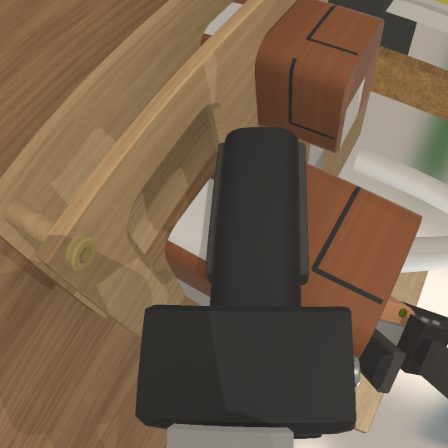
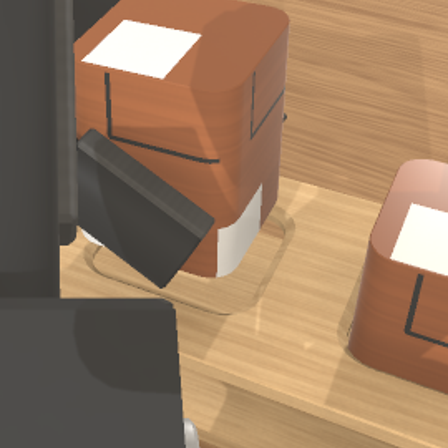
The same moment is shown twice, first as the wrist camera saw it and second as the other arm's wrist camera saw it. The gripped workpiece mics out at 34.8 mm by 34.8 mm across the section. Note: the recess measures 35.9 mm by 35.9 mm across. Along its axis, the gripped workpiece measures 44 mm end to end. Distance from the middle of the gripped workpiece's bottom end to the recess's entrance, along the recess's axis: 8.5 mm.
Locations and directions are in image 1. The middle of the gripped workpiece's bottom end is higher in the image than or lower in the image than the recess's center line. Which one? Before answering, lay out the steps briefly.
Leading end at (215, 221), recess at (189, 198)
Gap along the axis ≈ 8.5 mm
Pushed straight in, it lands at (187, 208)
Its miss has a component of 10.5 px toward the bottom of the picture
Scale that way ≈ 4.01 px/mm
Offset = 10.5 / 4.01 = 2.6 mm
Final answer: lower

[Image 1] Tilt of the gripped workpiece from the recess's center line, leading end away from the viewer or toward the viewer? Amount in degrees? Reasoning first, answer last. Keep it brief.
If it were straight, the gripped workpiece would be seen about 70° from end-on
It's seen about 69° from end-on
Its rear end leans 70 - 69 = 1° toward the viewer, so its leading end points away from the viewer
Final answer: away, 1 degree

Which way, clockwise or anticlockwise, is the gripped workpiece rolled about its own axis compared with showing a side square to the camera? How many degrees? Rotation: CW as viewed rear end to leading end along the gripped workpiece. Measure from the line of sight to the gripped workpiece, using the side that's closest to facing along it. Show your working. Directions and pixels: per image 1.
Across its leading end, its midline runs from (176, 279) to (251, 170)
Square to the camera, that would run from (184, 284) to (247, 159)
So it's rolled about 22° clockwise
Final answer: clockwise, 22 degrees

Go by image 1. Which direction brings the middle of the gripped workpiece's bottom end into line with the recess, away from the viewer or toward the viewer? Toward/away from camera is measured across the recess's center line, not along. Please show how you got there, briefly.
Image 1: leading end at (215, 221), recess at (189, 198)
Image 2: leading end at (180, 212), recess at (190, 238)
Let g be the gap along the axis, d the offset away from image 1's camera, and s the offset downward in image 1
s ≈ 2.6 mm
In image 1 it looks 8.3 mm out along the axis: 0.91 g + 0.42 d - 0.01 s = 8.3
In image 2 it looks 5.5 mm out along the axis: 0.76 g - 0.64 d - 0.04 s = 5.5
Solving: g = 8.5 mm, d = 1.4 mm
Final answer: toward
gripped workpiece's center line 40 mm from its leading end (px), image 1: (365, 295)
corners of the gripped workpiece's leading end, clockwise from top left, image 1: (248, 126), (254, 205), (189, 303), (158, 246)
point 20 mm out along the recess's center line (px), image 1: (260, 229)
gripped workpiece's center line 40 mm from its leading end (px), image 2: (180, 50)
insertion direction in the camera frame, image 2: [0.03, 0.83, 0.56]
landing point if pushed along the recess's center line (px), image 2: (178, 242)
